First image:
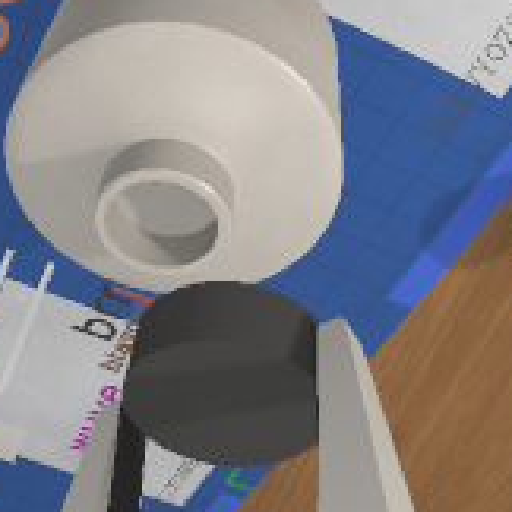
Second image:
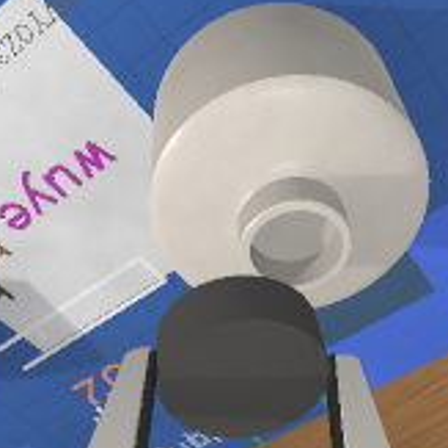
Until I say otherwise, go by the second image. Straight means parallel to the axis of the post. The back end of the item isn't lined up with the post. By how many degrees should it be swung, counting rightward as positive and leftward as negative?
-3°
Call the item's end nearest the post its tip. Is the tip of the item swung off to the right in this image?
No.
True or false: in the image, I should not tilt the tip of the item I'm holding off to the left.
True
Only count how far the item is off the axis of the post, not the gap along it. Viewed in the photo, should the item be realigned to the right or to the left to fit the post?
Right
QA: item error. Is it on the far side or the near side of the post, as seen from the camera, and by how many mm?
Near side, 7.9 mm
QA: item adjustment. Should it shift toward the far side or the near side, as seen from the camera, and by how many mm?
Far side, 7.9 mm
